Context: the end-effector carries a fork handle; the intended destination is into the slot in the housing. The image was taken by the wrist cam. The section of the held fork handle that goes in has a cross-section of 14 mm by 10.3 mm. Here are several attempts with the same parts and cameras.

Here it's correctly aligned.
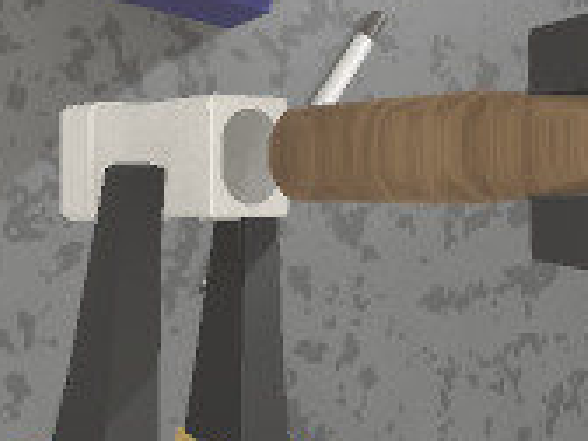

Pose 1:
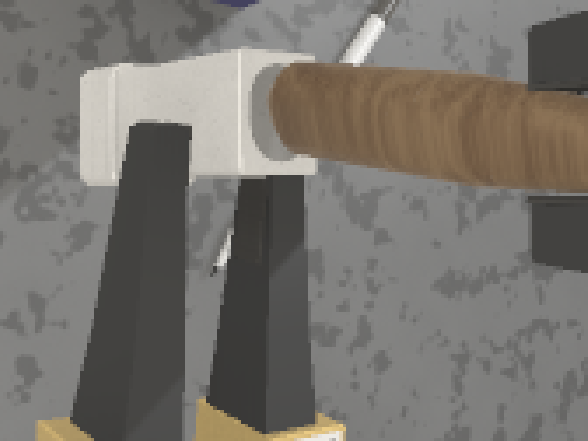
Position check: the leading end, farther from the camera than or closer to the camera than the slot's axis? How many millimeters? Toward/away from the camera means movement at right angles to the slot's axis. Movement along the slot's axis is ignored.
1.4 mm closer
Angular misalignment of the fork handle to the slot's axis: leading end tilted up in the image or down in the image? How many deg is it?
8 degrees up
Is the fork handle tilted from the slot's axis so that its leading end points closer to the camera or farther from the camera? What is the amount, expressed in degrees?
1 degree farther
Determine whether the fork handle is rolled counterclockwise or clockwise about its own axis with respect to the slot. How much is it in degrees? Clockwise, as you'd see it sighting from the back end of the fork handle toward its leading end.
21 degrees counterclockwise
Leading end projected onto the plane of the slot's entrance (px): (272, 107)

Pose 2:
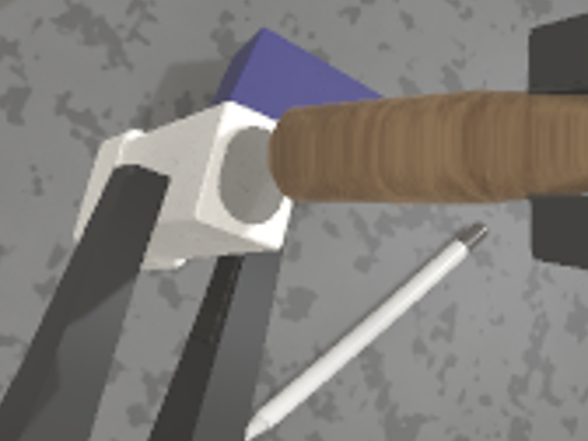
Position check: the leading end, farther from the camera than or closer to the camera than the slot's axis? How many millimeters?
3.8 mm farther
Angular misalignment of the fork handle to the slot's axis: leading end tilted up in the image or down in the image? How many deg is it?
8 degrees up
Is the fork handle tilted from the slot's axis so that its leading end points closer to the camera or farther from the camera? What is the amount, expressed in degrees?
6 degrees closer
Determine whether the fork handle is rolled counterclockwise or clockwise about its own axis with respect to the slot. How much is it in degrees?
18 degrees counterclockwise
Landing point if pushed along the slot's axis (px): (272, 157)

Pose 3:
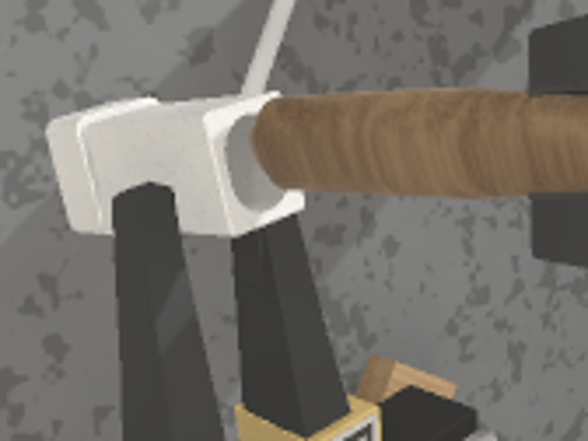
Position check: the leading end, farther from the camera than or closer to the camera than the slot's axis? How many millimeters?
0.7 mm closer
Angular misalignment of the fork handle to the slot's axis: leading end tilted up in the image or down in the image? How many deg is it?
1 degree up
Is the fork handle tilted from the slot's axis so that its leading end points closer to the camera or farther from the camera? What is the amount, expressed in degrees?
3 degrees closer
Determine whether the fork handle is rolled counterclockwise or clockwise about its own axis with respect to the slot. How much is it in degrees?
11 degrees counterclockwise
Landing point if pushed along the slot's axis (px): (253, 144)

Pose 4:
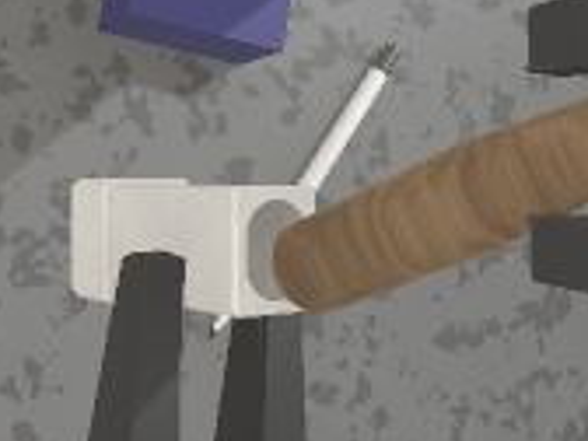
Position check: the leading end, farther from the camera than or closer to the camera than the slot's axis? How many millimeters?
1.9 mm farther
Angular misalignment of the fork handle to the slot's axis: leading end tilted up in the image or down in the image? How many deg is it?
19 degrees down
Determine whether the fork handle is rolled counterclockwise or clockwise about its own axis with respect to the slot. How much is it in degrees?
19 degrees counterclockwise
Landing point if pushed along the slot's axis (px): (284, 276)
